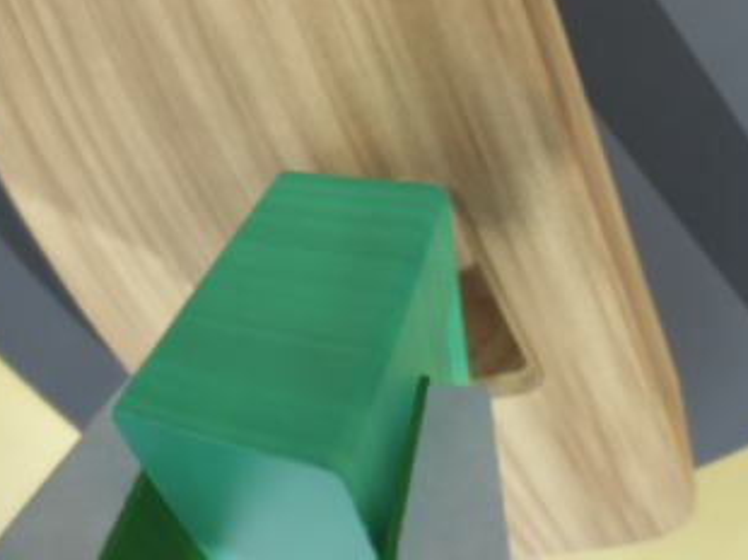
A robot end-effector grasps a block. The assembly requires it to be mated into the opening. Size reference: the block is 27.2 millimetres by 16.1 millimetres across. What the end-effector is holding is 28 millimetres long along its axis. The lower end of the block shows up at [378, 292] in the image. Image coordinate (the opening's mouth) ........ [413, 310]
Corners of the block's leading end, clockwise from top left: [273, 167], [447, 183], [471, 391], [327, 371]
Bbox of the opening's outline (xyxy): [286, 189, 531, 401]
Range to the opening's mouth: 7.8 cm
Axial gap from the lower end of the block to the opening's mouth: 4.8 mm
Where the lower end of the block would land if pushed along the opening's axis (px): [388, 261]
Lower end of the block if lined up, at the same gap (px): [405, 342]
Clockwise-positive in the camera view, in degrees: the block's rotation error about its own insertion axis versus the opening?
17.0°
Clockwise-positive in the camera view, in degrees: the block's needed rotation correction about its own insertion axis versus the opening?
-17.0°
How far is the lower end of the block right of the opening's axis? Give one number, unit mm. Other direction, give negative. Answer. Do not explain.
-3.9
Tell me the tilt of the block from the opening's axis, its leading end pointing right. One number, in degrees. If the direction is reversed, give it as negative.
3.5
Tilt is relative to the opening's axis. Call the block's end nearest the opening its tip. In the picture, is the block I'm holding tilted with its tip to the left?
No
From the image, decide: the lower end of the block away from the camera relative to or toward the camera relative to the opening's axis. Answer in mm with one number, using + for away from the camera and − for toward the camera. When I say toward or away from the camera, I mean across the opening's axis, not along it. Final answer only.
-5.8
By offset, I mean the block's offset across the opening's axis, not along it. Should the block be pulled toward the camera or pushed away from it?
pushed
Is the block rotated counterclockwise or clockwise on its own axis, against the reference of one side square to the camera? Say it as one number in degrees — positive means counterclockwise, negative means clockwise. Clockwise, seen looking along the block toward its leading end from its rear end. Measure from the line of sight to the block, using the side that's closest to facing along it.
24.1
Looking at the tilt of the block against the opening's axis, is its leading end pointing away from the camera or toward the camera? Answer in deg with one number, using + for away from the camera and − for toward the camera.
-2.6
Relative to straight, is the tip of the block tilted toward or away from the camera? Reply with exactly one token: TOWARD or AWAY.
TOWARD
